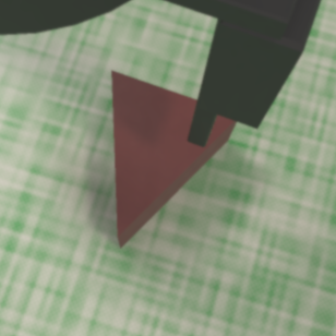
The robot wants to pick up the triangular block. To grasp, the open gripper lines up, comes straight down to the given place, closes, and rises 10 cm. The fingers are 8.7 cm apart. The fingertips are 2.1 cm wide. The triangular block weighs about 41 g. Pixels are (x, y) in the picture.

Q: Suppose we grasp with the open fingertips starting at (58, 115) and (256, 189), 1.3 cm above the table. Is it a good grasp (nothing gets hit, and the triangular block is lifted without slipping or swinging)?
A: Yes.
